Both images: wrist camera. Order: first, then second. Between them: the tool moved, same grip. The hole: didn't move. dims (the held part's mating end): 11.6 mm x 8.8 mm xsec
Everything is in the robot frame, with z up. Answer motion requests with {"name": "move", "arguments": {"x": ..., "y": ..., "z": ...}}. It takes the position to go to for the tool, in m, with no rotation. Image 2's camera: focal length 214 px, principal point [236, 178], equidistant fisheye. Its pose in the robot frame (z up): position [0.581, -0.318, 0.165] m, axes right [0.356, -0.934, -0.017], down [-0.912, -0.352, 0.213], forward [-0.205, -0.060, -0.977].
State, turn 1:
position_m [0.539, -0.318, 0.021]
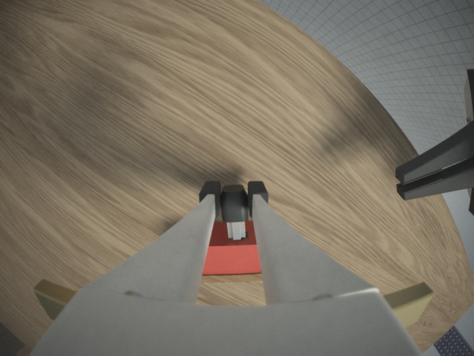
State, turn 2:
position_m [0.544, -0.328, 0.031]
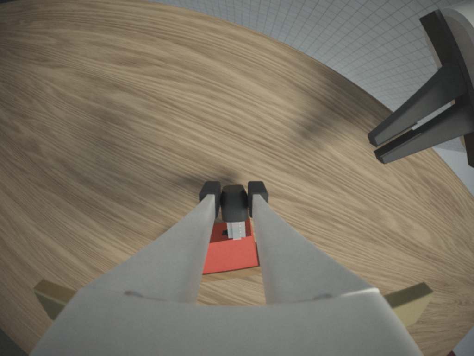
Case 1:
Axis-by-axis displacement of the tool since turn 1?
[0.005, -0.010, 0.010]
